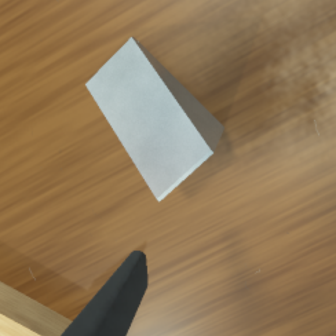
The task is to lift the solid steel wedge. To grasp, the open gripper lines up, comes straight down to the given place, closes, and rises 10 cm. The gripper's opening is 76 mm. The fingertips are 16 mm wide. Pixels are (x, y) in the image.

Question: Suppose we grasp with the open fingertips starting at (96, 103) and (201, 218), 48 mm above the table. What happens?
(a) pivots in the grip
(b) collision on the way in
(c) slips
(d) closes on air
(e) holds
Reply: d
